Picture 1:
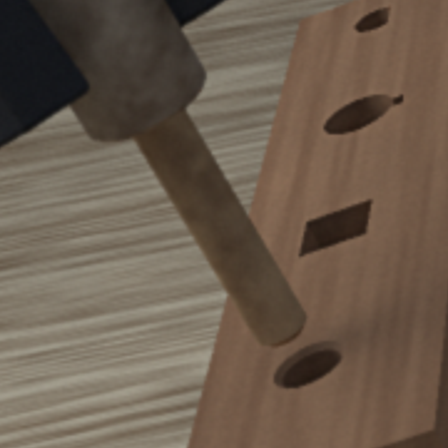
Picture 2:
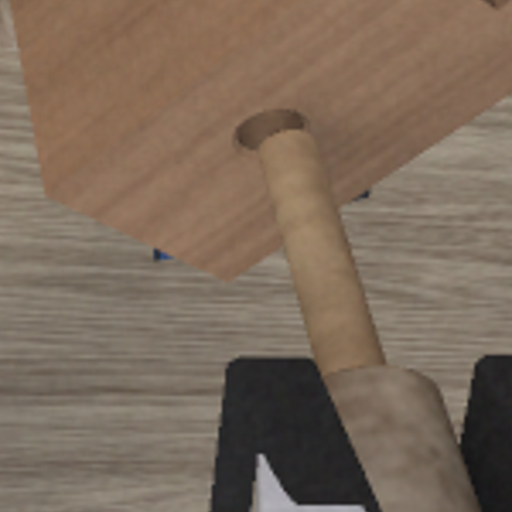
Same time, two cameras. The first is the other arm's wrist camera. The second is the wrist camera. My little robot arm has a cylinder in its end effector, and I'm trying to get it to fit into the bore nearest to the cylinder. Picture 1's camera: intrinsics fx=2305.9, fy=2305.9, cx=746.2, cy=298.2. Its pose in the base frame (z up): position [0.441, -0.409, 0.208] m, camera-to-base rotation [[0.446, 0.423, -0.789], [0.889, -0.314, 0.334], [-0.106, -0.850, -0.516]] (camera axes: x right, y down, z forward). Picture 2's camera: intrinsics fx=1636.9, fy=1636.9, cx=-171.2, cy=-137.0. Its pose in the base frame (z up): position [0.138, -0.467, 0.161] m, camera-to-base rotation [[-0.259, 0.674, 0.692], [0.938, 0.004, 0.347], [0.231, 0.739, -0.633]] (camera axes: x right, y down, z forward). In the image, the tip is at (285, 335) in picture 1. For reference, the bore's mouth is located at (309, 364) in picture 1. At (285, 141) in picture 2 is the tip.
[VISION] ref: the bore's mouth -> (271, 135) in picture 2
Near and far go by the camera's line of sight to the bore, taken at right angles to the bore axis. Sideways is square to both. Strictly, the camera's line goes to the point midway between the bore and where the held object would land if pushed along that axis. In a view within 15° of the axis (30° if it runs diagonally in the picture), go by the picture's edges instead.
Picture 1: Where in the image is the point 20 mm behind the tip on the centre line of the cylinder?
(184, 166)
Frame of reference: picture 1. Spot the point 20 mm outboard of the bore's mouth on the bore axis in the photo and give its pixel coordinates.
(215, 193)
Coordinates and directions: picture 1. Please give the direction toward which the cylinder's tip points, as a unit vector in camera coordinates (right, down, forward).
[0.36, 0.78, 0.51]
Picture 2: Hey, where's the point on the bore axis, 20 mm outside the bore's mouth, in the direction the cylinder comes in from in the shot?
(331, 320)
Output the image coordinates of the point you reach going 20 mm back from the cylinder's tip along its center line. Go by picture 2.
(341, 331)
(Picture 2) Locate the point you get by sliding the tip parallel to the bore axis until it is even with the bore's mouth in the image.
(277, 118)
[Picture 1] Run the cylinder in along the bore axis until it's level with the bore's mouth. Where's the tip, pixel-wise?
(298, 357)
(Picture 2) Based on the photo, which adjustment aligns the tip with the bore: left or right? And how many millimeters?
1.0 mm left
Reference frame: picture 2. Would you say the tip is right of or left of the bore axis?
right
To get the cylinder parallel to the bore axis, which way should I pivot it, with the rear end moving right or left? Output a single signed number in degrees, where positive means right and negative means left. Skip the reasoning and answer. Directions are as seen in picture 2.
1.5
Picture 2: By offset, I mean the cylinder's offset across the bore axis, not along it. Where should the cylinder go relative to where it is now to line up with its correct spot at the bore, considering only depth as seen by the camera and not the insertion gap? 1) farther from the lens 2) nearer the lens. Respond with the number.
1
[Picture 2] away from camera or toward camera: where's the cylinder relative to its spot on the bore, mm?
toward camera, 2.2 mm
